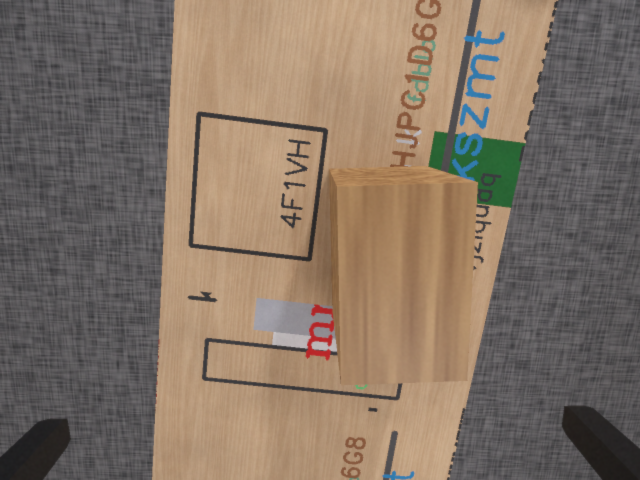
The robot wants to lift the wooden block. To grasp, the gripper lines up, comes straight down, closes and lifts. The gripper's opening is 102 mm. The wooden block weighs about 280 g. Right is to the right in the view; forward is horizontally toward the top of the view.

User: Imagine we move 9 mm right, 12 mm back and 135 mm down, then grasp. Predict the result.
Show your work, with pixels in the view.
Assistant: Open fingertips: [231, 276] and [434, 272]
Their height above the table: 58 mm
Way in: a finger hits the wooden block at [461, 288].
Answer: A finger hits the wooden block on the way in.
